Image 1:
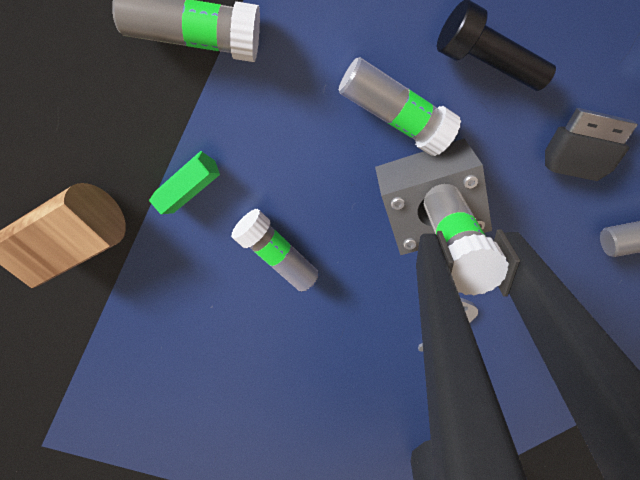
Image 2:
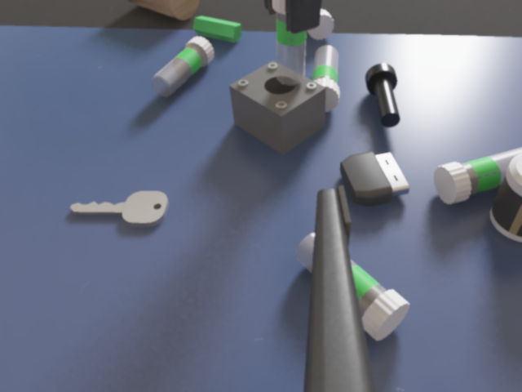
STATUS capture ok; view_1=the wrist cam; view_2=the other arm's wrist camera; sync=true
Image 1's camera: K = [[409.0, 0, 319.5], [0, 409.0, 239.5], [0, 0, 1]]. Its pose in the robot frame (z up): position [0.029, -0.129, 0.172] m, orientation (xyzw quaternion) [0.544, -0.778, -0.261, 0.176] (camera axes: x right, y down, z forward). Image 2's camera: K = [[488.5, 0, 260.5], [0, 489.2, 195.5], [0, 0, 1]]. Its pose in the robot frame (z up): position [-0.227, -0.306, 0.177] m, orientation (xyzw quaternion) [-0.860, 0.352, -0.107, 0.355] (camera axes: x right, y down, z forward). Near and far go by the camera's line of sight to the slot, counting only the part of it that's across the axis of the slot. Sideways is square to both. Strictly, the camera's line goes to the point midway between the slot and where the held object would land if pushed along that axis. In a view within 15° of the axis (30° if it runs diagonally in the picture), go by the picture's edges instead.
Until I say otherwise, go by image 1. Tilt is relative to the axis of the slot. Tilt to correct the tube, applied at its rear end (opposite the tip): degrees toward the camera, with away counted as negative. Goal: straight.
-2.1°

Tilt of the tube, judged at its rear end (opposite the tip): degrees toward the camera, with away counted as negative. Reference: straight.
2.1°

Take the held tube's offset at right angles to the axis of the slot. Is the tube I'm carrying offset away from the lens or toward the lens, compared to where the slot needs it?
It's offset toward the lens.

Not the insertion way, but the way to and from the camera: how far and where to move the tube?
6 mm farther from the camera

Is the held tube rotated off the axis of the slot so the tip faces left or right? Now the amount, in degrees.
left, 1.1°

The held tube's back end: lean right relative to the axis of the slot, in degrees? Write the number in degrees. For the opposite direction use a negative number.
1.1
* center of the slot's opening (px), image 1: [438, 209]
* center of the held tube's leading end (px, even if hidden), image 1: [441, 199]
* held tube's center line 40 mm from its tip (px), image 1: [470, 258]
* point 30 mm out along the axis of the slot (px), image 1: [456, 254]
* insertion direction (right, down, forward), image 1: [0.01, -0.60, 0.80]
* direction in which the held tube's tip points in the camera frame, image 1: [0.01, -0.56, 0.83]
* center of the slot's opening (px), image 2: [279, 85]
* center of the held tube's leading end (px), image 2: [290, 78]
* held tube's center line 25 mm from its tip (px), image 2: [291, 35]
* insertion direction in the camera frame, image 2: [0.07, 0.68, 0.73]
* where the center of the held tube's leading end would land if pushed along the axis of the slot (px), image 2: [290, 81]
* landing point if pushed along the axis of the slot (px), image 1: [440, 196]

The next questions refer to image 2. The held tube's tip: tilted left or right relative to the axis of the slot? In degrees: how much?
left, 2.1°

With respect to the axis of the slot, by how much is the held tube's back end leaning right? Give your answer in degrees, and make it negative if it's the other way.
2.1
